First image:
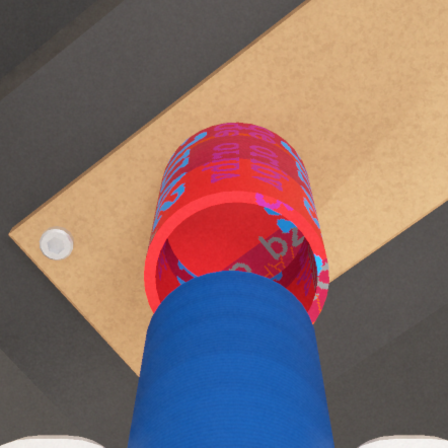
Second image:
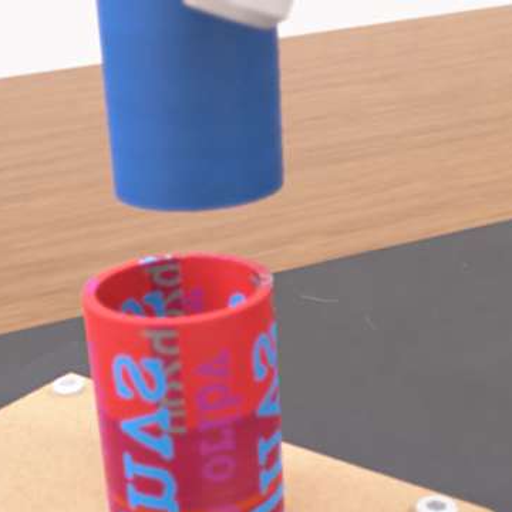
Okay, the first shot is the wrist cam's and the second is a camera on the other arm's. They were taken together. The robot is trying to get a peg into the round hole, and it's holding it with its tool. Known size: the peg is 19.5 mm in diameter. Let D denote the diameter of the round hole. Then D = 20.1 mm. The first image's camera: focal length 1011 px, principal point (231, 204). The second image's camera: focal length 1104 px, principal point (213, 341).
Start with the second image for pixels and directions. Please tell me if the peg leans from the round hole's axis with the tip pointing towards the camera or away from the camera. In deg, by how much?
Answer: 0 degrees
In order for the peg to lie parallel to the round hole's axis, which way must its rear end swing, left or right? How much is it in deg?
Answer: 0 degrees
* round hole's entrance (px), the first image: (236, 278)
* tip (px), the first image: (230, 349)
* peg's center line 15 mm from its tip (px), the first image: (230, 421)
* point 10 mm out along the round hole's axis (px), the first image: (237, 314)
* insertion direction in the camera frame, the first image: [0.00, -0.34, 0.94]
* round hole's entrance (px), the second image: (177, 285)
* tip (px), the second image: (199, 186)
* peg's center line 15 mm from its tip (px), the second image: (190, 53)
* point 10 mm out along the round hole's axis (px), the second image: (170, 205)
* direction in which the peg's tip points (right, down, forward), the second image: [0.06, 0.91, 0.41]
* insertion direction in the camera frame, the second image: [0.07, 0.91, 0.41]
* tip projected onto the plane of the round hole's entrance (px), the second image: (206, 283)
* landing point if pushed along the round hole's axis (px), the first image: (230, 303)
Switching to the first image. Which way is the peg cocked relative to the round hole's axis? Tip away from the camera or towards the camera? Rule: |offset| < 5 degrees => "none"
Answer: none
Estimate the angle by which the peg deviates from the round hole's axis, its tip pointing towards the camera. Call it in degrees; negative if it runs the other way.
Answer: 0
